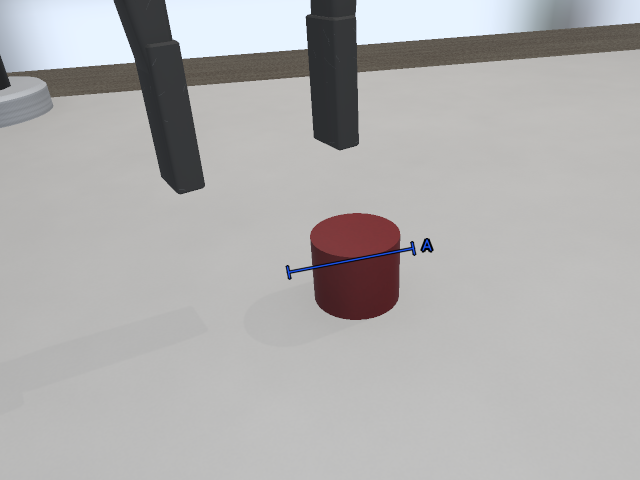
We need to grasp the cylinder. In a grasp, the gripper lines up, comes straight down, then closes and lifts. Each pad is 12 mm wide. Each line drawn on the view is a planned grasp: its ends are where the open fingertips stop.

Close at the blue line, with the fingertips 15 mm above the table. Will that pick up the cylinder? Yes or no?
Yes

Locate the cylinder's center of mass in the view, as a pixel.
(355, 264)
